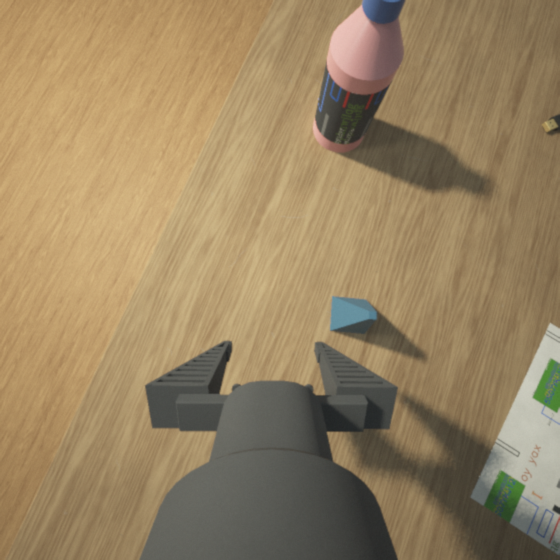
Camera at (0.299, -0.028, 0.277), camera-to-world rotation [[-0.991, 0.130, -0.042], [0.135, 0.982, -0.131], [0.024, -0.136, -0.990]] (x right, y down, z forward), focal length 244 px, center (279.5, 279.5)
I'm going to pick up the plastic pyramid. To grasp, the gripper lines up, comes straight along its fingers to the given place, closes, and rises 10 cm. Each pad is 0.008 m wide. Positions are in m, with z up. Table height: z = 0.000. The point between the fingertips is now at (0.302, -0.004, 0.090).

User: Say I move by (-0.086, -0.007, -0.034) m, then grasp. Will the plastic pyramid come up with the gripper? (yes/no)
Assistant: yes
